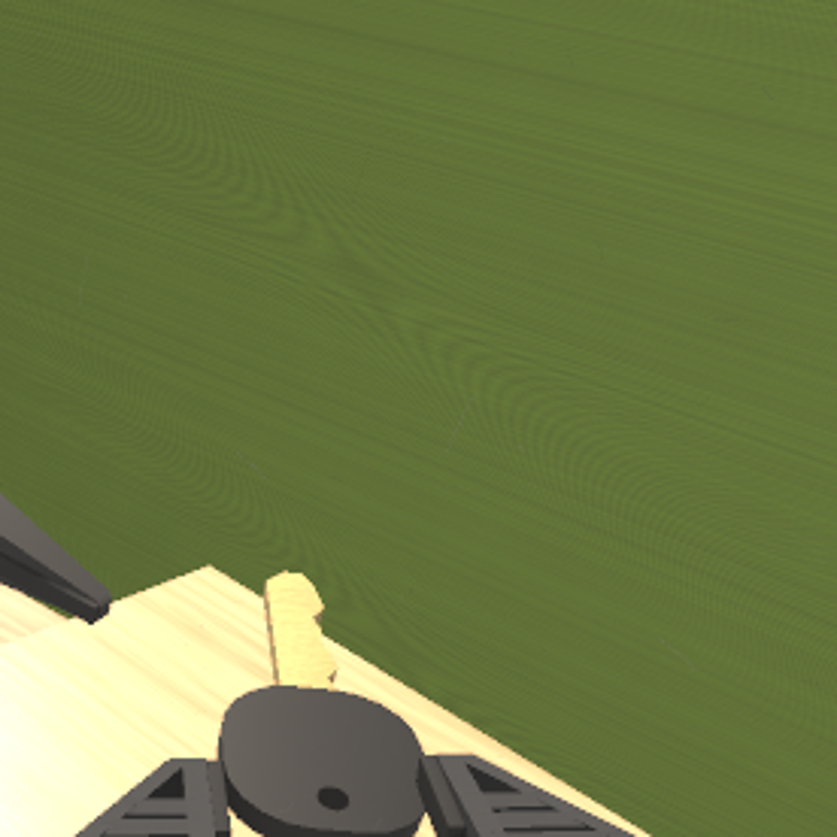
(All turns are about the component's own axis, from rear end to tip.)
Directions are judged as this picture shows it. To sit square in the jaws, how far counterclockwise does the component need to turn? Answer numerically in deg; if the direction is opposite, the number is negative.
7.5
